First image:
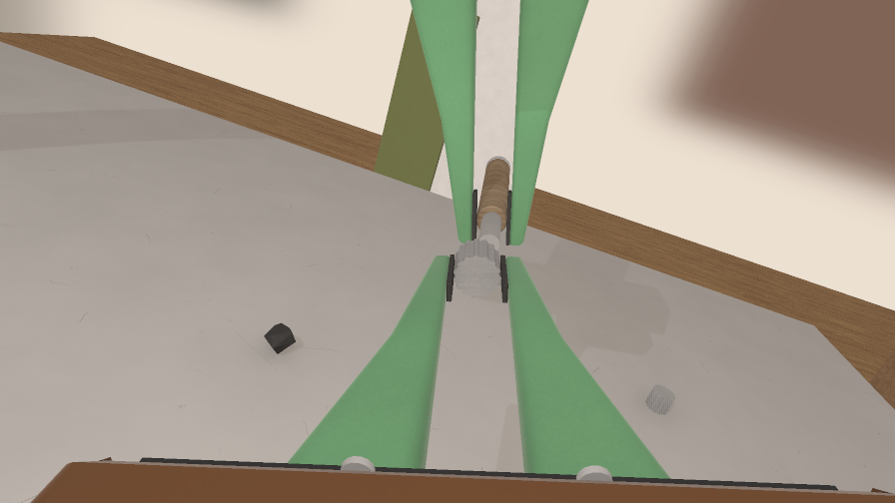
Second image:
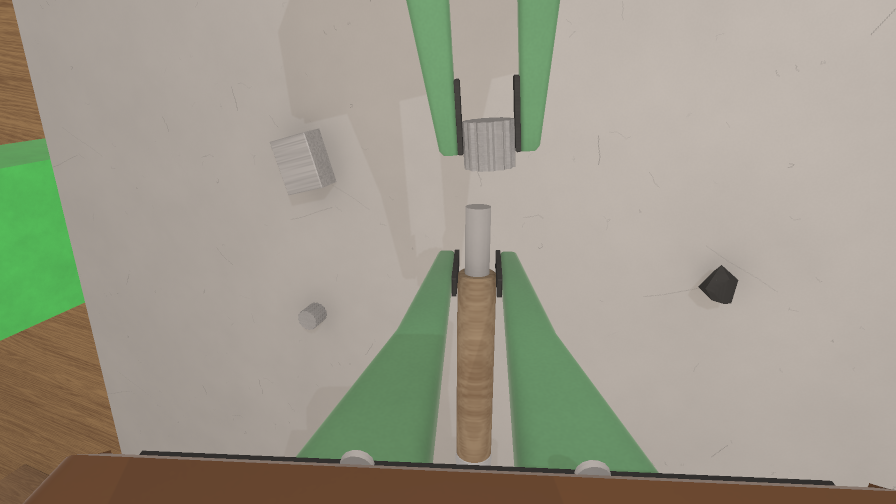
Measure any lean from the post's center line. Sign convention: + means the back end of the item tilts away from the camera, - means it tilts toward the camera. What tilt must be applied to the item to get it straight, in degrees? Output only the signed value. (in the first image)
+2

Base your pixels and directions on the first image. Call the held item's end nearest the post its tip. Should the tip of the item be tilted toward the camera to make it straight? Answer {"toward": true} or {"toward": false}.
{"toward": true}

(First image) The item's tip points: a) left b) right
a

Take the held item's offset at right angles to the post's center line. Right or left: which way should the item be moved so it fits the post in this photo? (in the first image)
right

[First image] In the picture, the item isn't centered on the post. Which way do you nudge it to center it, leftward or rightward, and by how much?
Rightward, 3 mm

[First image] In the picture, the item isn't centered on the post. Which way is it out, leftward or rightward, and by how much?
Leftward, 3 mm
